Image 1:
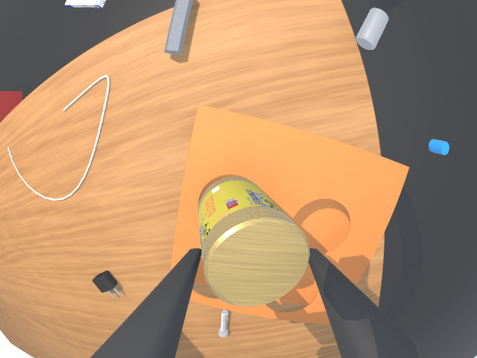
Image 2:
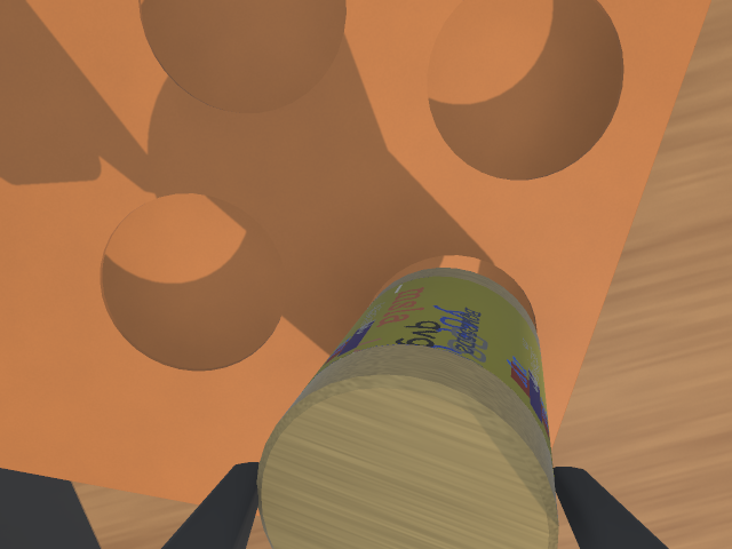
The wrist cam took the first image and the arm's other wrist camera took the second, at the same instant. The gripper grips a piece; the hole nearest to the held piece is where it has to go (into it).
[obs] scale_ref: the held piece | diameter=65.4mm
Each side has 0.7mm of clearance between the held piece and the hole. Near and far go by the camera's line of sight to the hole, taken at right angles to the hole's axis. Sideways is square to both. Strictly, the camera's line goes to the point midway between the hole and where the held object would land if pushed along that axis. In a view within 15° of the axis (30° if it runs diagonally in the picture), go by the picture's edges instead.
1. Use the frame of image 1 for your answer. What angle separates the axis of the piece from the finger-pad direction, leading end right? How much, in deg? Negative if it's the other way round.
-13

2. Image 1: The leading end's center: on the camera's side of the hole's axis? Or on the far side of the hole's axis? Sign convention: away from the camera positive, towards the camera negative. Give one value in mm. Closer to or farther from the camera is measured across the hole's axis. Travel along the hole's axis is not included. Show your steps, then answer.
Image 1: leading end at [232, 209], hole at [231, 207]
Image 2: leading end at [446, 354], hole at [448, 341]
Let g be the gap along the axis, d the offset away from image 1's camera, and s the offset to the right in image 1
s ≈ 1.9 mm
In image 1 it looks 1.9 mm out along the axis: 0.38 g + 0.92 d - 0.01 s = 1.9
In image 2 it looks 3.7 mm out along the axis: 0.39 g - 0.71 d - 0.58 s = 3.7
Solving: g = 9.2 mm, d = -1.7 mm
Answer: -1.7

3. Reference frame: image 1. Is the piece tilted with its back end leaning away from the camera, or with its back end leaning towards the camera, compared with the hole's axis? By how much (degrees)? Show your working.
Leading end at [232, 209]
50 mm back along its center line: [244, 234]
If it were straight, that would be at [226, 234]
The difference has a component of 4.0 px towards the camera
At about 1.16 px/mm, that's 4.0 / 1.16 = 3.4 mm
Its back end leans asin(3.4 / 50) = 4° that way, so its leading end points away from the camera
Answer: 4° towards

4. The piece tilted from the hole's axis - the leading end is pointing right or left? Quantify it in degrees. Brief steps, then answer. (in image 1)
Leading end at [232, 209]
50 mm back along its center line: [244, 234]
If it were straight, that would be at [226, 234]
The difference has a component of 17.2 px right
At about 1.34 px/mm, that's 17.2 / 1.34 = 12.8 mm
Its back end leans asin(12.8 / 50) = 15° that way, so its leading end points left
Answer: 15° left
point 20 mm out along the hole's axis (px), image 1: [228, 215]
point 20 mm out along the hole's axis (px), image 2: [458, 362]
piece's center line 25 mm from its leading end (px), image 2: [438, 383]
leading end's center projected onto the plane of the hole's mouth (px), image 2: [442, 344]
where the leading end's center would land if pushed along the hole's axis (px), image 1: [233, 206]
